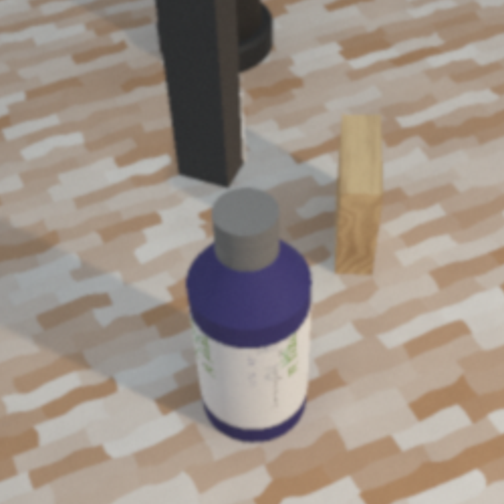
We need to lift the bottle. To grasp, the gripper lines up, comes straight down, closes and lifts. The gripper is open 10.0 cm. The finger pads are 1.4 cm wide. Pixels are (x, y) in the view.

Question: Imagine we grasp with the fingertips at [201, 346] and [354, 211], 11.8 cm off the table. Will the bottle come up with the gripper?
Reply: No.
